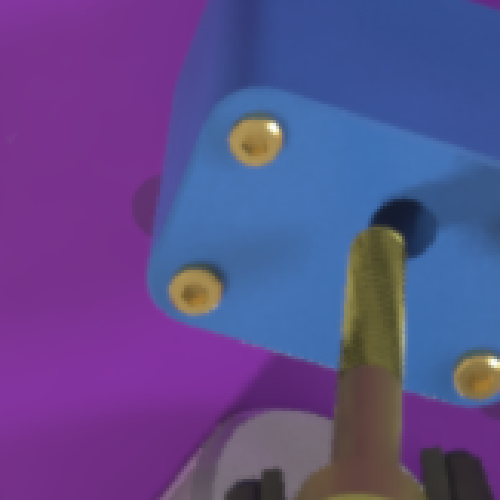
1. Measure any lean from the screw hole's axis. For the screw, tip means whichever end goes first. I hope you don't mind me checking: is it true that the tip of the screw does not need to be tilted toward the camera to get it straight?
No

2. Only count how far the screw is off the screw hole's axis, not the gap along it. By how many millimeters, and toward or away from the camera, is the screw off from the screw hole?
1.6 mm toward the camera.

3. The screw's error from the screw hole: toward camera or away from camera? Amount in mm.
Toward camera, 1.6 mm.

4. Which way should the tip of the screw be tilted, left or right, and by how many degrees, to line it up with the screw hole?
Left, 5 degrees

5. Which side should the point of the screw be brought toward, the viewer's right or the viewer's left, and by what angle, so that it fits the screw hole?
The viewer's left, 5°

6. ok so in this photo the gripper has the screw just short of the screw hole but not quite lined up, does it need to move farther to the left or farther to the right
farther to the right

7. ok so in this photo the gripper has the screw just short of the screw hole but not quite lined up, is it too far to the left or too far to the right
too far to the left

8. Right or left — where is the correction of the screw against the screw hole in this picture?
Right
